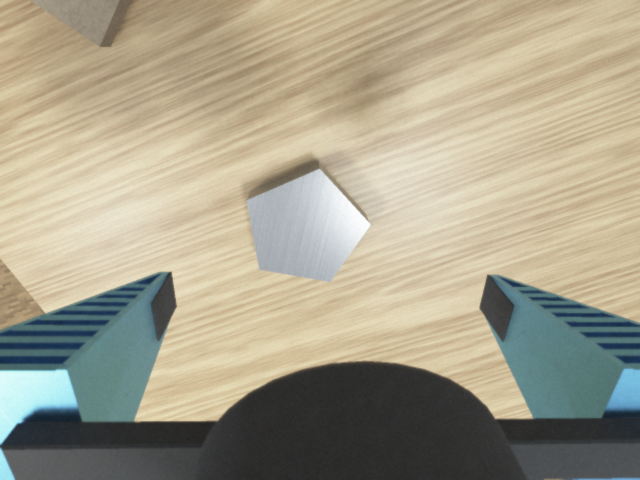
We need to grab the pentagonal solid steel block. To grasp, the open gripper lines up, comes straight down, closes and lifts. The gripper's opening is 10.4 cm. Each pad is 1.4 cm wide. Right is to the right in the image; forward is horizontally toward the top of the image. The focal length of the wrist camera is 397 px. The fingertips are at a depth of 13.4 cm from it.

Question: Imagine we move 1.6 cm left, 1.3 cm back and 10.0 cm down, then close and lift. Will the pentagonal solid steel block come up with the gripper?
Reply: Yes

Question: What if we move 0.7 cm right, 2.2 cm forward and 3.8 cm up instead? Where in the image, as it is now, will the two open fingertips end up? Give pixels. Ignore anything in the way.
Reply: [138, 297] and [594, 300]

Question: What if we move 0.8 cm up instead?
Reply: [166, 303] and [493, 305]

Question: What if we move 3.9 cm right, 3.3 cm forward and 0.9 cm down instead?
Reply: [290, 182] and [606, 188]
